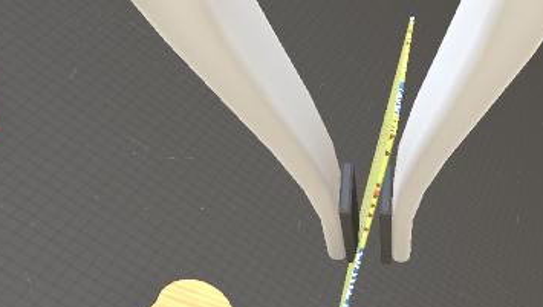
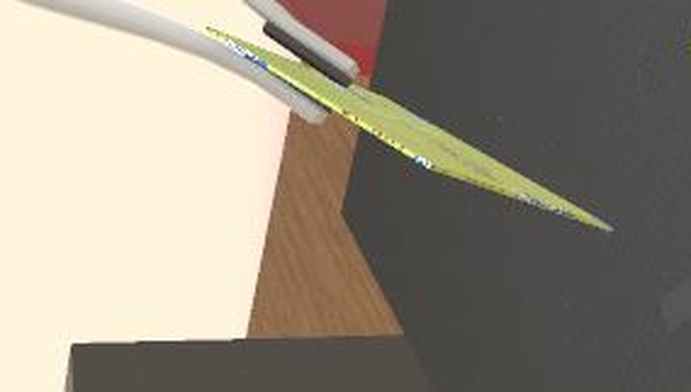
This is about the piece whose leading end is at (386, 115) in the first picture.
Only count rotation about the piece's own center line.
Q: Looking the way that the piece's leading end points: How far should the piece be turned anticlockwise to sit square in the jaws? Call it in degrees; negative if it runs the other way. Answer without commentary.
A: 14
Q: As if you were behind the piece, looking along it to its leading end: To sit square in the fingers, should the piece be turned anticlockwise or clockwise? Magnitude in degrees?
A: anticlockwise, 14°
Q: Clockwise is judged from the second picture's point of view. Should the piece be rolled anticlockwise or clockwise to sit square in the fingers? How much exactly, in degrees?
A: clockwise, 14°
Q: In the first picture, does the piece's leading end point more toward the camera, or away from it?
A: away
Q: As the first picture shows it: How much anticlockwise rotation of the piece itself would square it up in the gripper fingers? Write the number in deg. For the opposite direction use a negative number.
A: 14
